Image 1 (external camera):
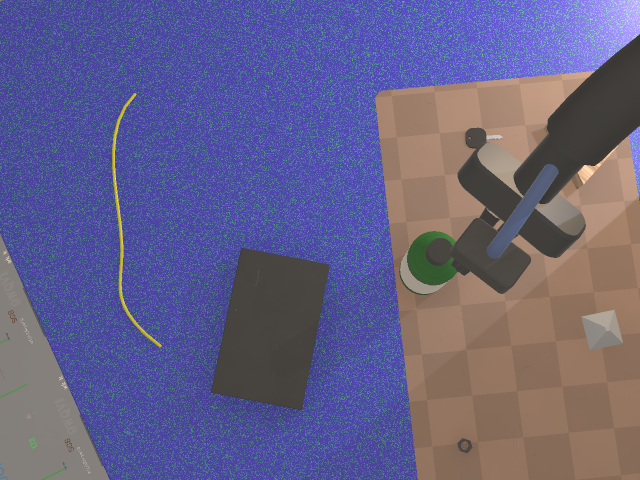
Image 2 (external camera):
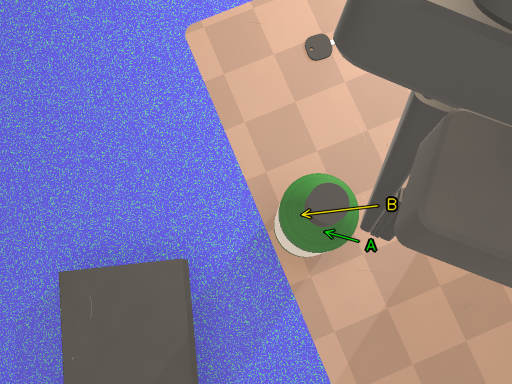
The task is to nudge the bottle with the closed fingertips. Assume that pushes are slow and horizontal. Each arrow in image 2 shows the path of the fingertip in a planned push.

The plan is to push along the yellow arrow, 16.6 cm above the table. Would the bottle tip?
Yes.
